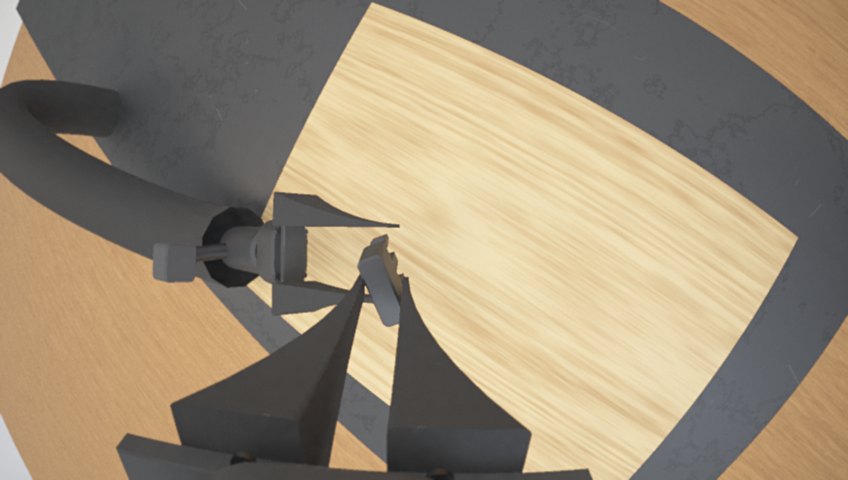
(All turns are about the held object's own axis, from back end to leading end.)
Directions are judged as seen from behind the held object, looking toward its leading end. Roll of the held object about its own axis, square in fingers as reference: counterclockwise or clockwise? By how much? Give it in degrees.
Counterclockwise, 23.6°
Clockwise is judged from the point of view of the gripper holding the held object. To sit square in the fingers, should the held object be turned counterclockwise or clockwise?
Clockwise
